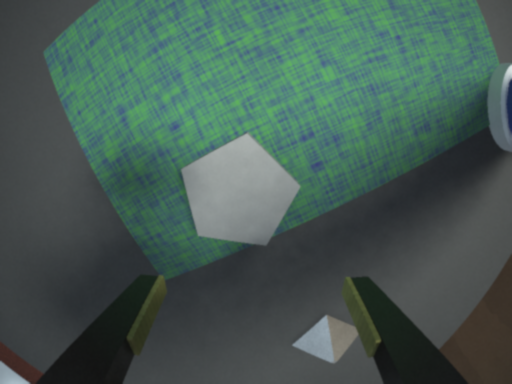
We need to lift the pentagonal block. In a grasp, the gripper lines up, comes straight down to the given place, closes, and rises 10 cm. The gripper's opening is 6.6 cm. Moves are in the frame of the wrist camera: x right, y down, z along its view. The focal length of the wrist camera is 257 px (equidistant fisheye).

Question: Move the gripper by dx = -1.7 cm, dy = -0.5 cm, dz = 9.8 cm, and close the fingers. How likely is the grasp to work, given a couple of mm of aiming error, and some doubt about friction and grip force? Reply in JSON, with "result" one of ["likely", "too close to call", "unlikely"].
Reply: {"result": "too close to call"}
